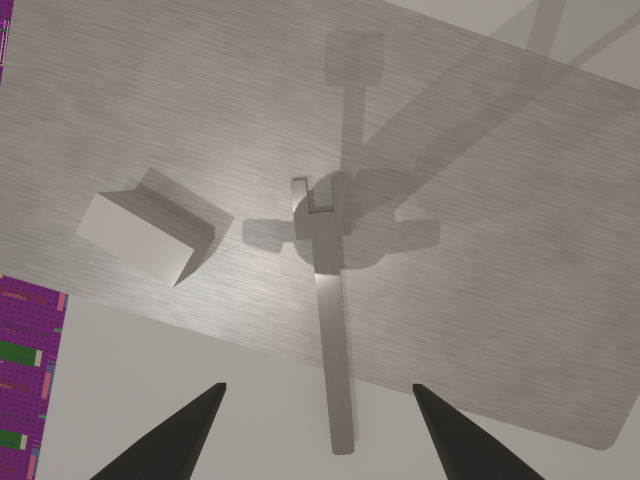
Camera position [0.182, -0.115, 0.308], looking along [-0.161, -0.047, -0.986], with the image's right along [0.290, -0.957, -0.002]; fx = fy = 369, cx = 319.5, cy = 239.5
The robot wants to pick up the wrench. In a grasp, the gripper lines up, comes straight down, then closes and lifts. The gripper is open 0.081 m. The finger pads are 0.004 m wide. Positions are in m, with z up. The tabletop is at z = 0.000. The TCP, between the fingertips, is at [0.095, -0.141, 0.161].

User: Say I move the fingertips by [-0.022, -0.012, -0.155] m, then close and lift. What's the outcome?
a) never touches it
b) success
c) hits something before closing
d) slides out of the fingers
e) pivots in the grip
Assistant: b

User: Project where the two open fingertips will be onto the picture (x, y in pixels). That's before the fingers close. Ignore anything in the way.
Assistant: [279, 311] and [373, 312]

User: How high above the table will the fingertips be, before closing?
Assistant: 0.005 m

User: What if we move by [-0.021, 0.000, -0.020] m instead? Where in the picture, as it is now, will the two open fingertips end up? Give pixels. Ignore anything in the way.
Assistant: [226, 401] and [388, 402]

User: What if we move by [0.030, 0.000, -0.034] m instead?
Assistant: [257, 297] and [415, 298]
